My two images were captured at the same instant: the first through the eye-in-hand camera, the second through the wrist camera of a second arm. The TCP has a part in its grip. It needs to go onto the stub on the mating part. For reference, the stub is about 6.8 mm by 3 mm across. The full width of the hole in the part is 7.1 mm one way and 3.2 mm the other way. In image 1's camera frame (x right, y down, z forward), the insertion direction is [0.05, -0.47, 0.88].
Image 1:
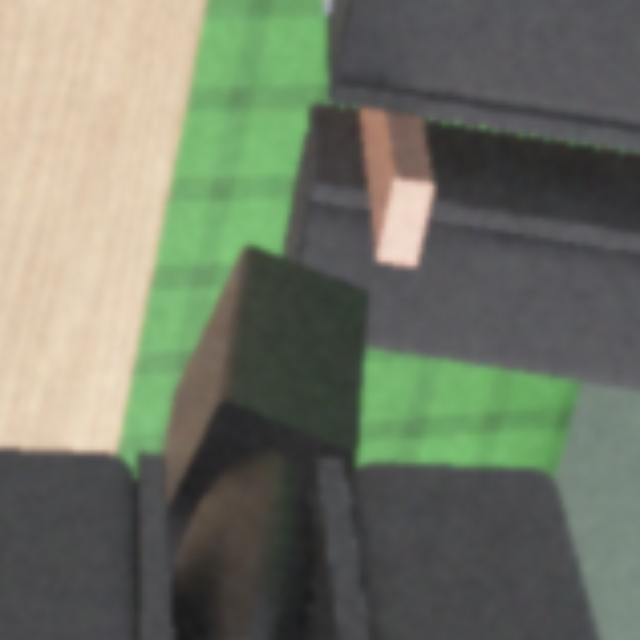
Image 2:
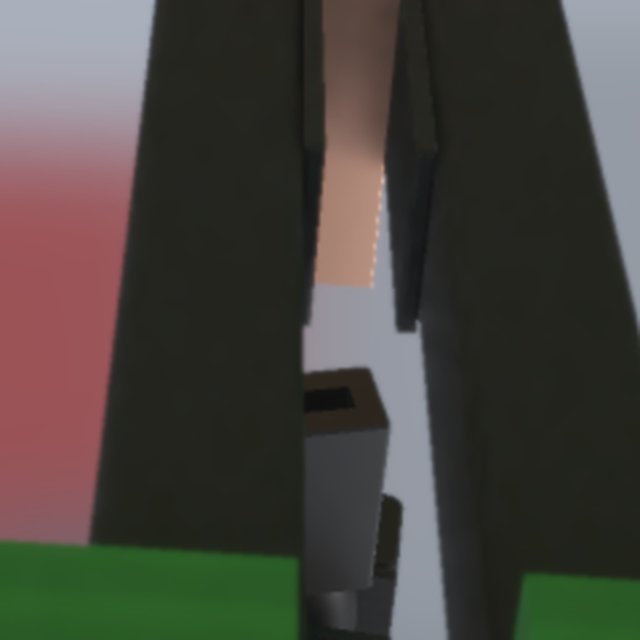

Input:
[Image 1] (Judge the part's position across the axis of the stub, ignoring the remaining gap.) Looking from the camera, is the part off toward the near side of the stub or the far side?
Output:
Near side

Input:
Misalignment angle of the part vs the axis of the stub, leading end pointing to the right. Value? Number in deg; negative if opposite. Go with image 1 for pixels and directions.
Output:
4.2

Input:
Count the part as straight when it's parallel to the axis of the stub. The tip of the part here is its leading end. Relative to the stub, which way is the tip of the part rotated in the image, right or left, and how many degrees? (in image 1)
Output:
Right, 4.2 degrees

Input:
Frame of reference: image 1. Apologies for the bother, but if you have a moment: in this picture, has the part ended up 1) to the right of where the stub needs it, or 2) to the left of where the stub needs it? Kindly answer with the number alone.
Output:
2

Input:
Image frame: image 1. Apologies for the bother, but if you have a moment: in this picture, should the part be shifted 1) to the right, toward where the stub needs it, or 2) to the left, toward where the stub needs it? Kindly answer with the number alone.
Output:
1

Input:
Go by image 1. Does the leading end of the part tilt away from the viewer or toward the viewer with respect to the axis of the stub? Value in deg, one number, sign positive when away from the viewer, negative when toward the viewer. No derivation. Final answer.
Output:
1.2

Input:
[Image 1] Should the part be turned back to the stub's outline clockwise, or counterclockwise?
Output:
counterclockwise

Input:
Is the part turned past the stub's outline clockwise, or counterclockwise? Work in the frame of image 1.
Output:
clockwise
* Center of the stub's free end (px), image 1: [405, 222]
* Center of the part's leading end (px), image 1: [270, 344]
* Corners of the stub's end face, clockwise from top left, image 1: [394, 179], [433, 184], [415, 265], [377, 260]
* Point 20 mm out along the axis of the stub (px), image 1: [421, 340]
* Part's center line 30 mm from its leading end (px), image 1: [242, 561]
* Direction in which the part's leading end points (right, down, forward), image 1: [0.13, -0.45, 0.88]
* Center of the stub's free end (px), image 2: [335, 275]
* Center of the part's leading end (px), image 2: [319, 400]
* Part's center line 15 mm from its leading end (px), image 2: [309, 503]
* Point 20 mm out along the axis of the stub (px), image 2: [319, 442]
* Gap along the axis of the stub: 23.4 mm
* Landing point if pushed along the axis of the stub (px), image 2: [336, 212]
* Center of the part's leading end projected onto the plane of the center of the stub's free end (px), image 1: [264, 206]
